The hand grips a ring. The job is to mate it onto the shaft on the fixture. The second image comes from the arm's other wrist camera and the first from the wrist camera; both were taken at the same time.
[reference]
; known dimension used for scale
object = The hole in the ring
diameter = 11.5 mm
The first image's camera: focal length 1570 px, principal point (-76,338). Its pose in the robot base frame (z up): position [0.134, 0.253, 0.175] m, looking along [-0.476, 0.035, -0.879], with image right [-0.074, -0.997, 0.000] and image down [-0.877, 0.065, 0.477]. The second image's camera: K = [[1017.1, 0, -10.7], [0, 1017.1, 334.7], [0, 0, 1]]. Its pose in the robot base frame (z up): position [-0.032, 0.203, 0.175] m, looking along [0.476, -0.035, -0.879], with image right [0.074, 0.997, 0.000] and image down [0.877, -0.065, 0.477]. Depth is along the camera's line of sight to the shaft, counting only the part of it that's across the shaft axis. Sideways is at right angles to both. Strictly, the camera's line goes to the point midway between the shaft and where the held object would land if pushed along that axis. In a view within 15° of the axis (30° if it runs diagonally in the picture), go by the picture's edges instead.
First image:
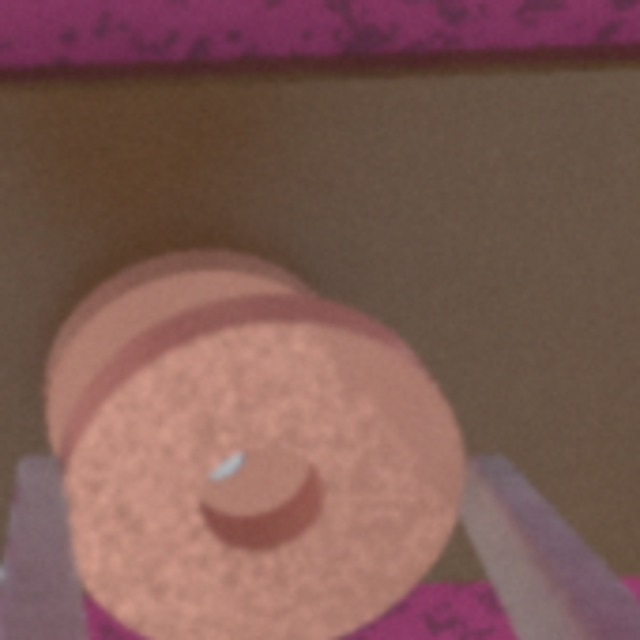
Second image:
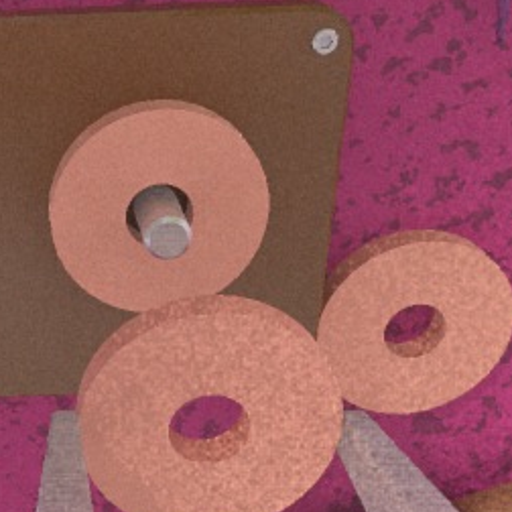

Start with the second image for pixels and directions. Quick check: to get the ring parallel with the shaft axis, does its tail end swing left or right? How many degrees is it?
Right, 1°
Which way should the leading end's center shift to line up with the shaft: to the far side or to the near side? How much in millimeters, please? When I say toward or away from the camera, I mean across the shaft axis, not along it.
Near side, 15.1 mm
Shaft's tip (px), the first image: (215,456)
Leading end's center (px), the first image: (249,465)
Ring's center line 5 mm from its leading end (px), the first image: (260,495)
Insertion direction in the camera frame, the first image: [0.00, -0.48, 0.88]
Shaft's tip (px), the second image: (169,240)
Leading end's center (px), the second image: (202,407)
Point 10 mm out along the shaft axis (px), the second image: (179,266)
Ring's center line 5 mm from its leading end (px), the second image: (208,426)
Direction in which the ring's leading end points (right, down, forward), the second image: [0.03, -0.48, 0.88]
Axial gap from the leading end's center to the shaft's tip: 25.5 mm
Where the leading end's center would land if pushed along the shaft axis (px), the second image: (174,325)
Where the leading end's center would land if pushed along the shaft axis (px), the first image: (206,337)
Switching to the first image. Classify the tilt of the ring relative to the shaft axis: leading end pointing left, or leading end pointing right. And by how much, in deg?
Left, 1°
